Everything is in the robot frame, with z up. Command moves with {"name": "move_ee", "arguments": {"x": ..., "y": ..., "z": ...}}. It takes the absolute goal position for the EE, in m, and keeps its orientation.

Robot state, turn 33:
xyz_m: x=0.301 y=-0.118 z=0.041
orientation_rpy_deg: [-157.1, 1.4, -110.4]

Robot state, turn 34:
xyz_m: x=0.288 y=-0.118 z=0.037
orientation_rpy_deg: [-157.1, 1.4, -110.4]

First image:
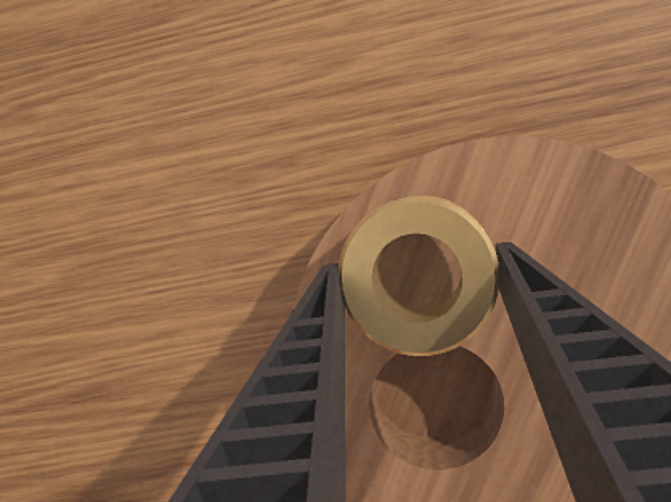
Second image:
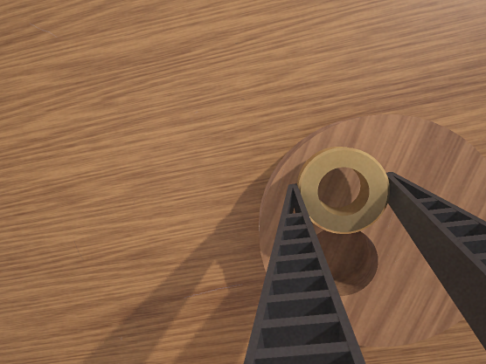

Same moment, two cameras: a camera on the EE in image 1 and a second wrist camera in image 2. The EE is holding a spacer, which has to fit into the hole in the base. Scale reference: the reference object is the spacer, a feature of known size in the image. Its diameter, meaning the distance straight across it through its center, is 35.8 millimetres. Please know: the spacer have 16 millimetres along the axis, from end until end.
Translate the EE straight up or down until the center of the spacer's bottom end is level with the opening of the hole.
{"name": "move_ee", "arguments": {"x": 0.288, "y": -0.118, "z": 0.030}}
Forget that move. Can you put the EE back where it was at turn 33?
{"name": "move_ee", "arguments": {"x": 0.301, "y": -0.118, "z": 0.041}}
